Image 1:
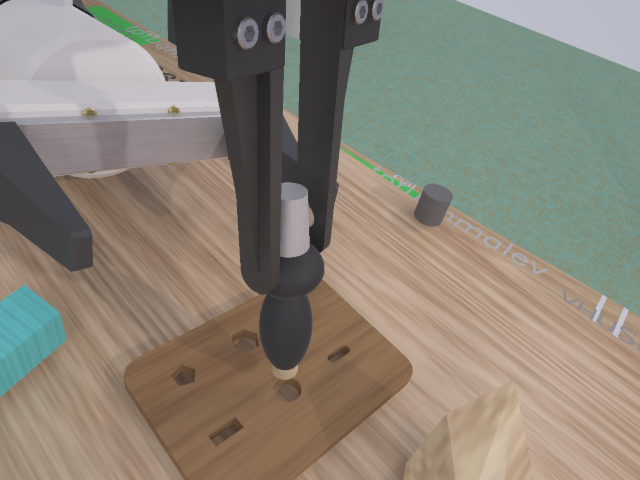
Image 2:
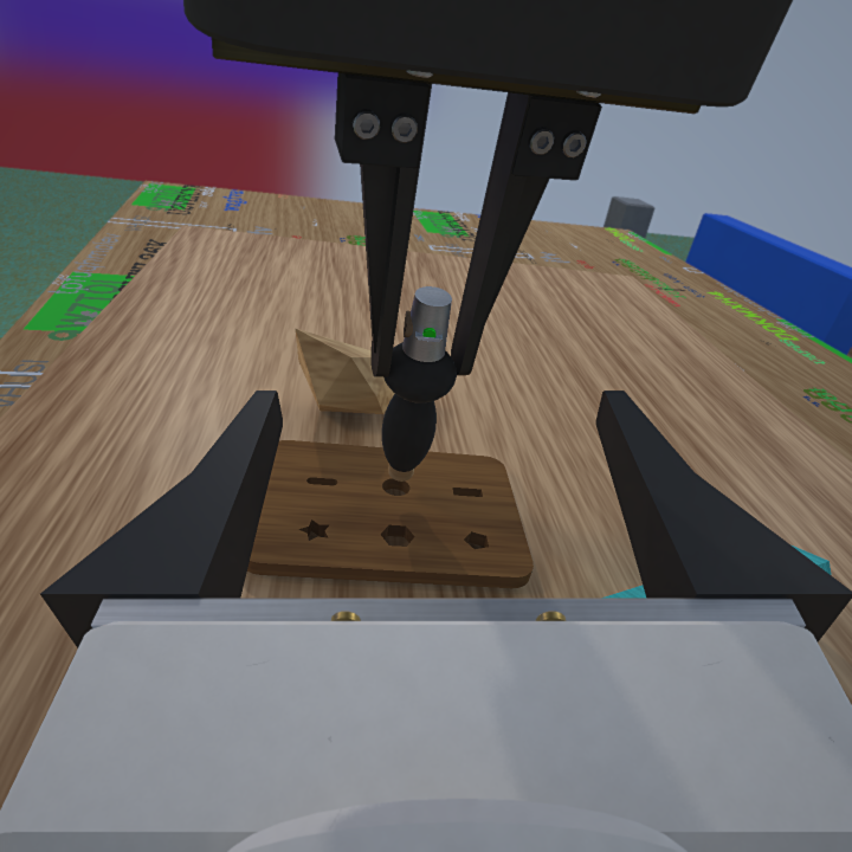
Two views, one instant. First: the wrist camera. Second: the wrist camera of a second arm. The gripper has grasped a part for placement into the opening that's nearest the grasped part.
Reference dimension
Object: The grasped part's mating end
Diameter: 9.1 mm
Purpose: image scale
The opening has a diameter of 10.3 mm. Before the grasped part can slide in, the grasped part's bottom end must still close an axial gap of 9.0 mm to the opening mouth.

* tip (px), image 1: (284, 370)
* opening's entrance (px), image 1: (287, 389)
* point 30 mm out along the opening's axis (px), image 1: (301, 339)
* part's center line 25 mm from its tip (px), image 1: (286, 317)
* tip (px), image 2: (400, 472)
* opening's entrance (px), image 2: (396, 486)
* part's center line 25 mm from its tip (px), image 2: (410, 420)
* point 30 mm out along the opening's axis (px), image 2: (406, 417)
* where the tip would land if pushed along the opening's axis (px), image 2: (397, 492)
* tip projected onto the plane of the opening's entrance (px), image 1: (281, 383)
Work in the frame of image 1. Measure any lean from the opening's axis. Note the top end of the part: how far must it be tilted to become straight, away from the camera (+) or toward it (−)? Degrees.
-6°
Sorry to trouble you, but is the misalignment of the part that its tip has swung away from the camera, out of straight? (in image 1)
No
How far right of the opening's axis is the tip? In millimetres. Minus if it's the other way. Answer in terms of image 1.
-2.7
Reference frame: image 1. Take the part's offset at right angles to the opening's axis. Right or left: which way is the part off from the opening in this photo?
It's off to the left.
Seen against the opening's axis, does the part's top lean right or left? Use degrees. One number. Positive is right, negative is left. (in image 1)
-9
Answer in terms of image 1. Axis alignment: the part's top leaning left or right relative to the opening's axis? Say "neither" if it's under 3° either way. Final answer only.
left
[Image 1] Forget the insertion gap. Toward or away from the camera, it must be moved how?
Toward the camera
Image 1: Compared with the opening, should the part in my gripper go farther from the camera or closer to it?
It should go closer to the camera.
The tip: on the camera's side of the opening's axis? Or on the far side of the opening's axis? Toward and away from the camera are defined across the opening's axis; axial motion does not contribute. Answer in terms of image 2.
camera's side
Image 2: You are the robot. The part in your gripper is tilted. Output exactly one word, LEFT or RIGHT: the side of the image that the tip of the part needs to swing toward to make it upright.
RIGHT
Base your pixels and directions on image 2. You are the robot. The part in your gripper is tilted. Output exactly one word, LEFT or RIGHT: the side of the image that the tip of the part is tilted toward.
LEFT
